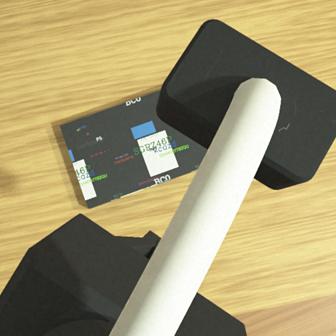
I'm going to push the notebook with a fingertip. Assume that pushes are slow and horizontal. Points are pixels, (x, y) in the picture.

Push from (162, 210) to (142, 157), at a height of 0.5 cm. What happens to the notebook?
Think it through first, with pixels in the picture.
In the picture, it goes mostly up.
The center of mass is at (138, 144).
The push's line passes through the center of mass.
Pushing up, through the center of mass, slides it with almost no turn.
Answer: It slides along with almost no turn.
